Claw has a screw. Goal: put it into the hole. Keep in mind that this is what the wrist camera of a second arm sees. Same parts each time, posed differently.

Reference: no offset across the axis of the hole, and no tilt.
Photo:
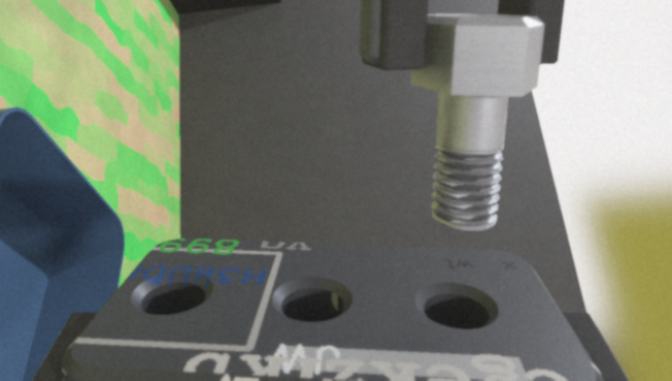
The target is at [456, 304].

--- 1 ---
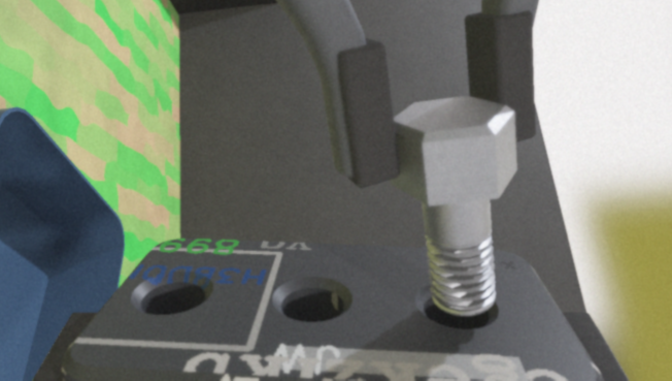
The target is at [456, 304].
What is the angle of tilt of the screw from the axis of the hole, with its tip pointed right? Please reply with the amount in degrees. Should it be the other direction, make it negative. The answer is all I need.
8

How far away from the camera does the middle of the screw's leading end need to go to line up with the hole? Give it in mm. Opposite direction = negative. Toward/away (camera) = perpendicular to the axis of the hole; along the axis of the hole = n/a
1.4

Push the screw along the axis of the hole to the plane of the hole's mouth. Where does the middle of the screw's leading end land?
[462, 309]

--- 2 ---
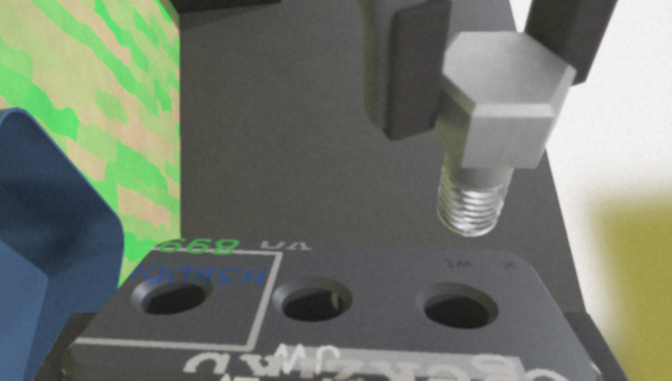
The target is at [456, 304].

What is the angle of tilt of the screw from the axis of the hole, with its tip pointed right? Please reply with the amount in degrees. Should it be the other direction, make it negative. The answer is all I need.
-5

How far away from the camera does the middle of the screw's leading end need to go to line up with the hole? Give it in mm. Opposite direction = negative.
-5.6

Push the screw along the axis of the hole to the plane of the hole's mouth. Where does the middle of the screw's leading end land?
[460, 289]

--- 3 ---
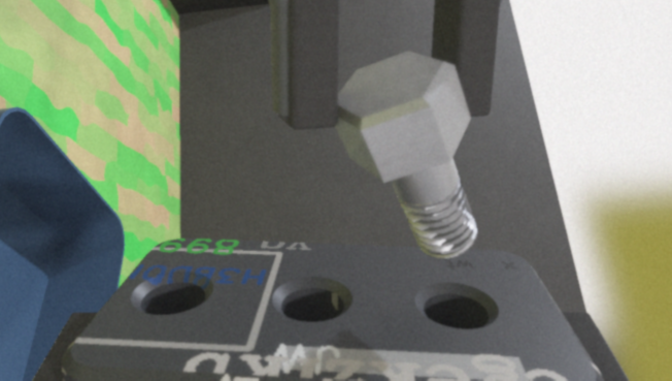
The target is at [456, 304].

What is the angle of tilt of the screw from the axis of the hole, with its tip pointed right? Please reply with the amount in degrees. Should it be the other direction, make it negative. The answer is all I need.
18

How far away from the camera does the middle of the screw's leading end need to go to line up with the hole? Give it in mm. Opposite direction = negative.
-3.9

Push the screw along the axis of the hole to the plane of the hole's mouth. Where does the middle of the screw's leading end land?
[443, 291]

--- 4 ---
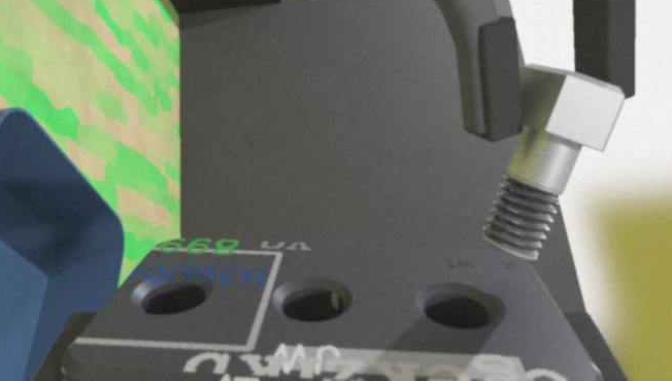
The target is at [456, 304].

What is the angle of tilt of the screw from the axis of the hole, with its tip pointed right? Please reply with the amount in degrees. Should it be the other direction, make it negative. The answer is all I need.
-15

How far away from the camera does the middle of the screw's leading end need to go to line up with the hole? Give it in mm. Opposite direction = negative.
-11.9

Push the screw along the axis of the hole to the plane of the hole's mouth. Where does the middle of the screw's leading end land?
[504, 281]

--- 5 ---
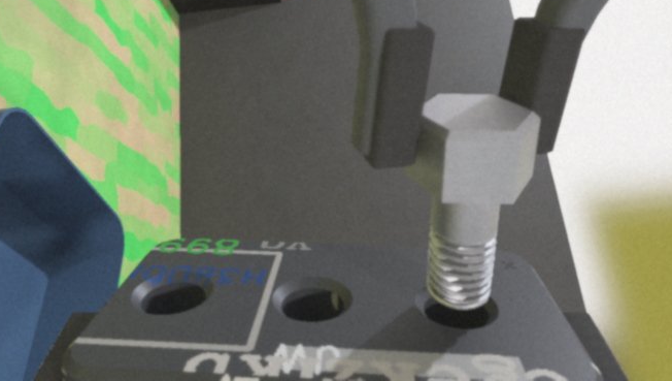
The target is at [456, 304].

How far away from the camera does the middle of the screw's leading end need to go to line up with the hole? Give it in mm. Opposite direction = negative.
0.0

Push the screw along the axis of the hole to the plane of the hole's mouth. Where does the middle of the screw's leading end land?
[456, 304]

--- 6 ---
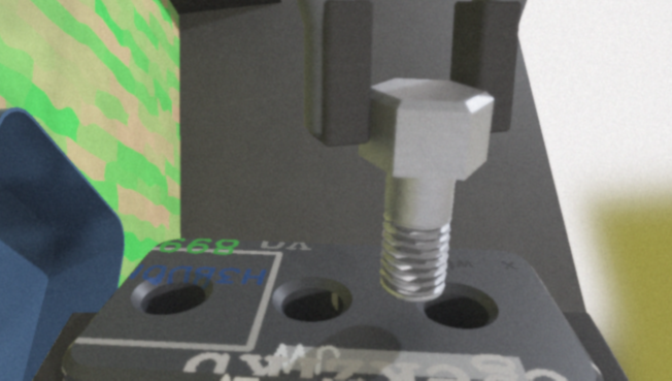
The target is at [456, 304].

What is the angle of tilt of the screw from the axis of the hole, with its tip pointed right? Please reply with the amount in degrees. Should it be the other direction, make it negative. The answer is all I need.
-1

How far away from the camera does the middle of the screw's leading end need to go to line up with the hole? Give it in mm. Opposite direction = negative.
5.3

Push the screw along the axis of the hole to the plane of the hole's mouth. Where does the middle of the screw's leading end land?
[409, 313]

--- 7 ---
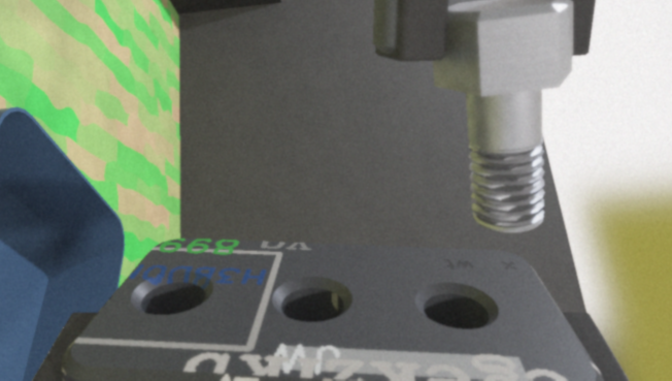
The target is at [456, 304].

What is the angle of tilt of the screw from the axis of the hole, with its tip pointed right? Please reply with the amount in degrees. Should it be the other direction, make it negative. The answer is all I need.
7

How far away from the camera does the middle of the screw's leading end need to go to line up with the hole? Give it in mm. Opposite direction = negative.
3.0

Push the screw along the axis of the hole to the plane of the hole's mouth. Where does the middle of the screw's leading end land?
[497, 320]
